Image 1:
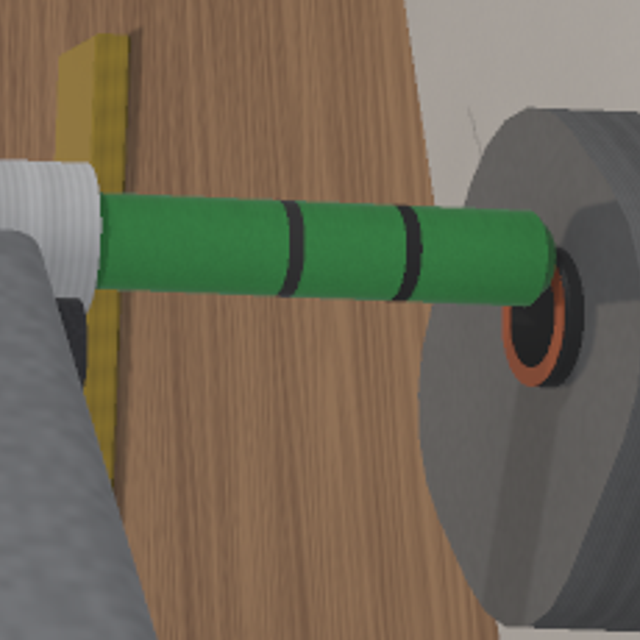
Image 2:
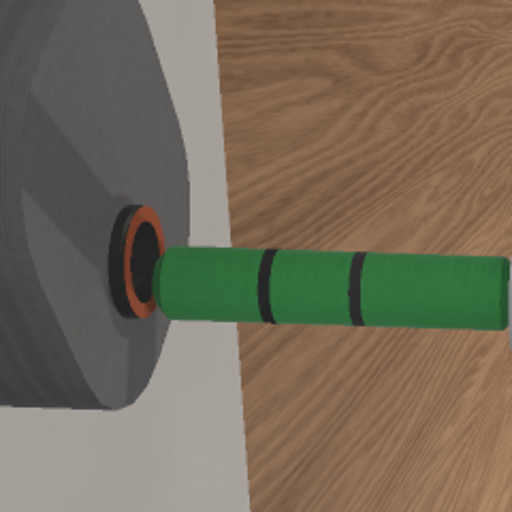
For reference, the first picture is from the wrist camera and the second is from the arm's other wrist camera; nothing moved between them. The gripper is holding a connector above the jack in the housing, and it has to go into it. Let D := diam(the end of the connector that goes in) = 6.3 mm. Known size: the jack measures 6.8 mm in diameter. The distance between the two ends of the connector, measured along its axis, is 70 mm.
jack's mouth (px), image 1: (532, 316)
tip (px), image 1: (540, 259)
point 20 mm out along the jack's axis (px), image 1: (231, 304)
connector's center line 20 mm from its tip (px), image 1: (236, 246)
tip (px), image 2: (161, 282)
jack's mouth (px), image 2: (145, 262)
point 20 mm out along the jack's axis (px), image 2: (388, 271)
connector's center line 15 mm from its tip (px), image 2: (338, 288)
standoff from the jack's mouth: 0 mm
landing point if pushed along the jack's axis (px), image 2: (159, 282)
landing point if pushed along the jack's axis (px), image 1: (542, 259)
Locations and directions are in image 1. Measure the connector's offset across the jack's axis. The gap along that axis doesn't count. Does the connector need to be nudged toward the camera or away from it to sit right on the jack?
Away from it
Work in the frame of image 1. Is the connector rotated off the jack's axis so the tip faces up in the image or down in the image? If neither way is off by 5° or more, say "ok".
ok
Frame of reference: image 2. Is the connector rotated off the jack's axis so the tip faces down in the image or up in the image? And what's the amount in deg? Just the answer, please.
0°
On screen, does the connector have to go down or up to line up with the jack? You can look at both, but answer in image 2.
Up
